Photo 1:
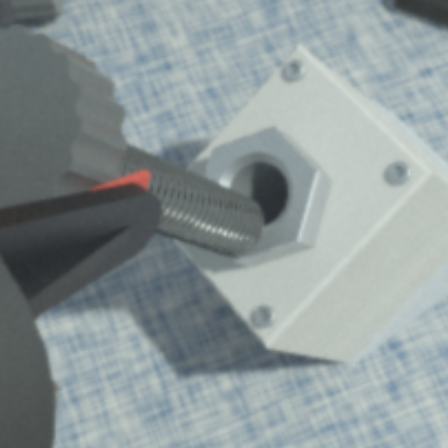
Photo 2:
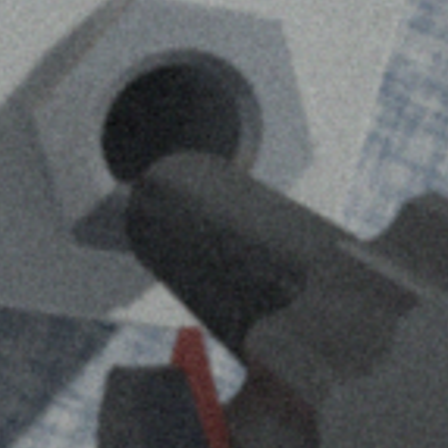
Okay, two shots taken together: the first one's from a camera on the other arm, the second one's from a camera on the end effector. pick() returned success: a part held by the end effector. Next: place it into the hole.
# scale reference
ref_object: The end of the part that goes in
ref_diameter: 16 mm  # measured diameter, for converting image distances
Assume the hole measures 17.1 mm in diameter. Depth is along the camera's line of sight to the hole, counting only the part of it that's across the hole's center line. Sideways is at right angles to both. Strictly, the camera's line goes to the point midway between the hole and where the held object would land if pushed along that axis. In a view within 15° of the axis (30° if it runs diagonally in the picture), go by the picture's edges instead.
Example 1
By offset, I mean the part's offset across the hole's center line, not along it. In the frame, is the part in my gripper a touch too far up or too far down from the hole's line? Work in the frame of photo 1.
down

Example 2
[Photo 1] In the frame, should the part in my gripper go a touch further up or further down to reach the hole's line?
up

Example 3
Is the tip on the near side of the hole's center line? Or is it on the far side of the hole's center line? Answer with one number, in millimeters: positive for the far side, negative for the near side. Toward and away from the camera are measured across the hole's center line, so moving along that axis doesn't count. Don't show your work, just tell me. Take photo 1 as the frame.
+0.3

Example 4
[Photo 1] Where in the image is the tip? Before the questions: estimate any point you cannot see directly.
(236,226)

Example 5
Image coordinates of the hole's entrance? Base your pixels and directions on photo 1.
(254,193)

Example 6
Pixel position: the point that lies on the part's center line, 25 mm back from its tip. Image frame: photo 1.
(187,207)

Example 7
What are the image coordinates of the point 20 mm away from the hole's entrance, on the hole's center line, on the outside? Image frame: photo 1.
(217,176)

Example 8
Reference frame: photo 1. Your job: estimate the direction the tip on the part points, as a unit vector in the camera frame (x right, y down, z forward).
[0.39, 0.20, 0.90]

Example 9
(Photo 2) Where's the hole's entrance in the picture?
(175,137)

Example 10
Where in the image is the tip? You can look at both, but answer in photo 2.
(184,213)

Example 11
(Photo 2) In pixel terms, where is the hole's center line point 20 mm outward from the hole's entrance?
(220,165)

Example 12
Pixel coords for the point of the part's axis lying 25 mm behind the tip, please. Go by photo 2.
(244,260)

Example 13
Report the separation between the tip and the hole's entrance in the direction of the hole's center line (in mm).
1.2

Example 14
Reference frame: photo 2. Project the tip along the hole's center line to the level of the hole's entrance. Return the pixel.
(182,211)

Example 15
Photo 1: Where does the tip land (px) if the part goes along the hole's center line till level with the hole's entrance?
(238,226)
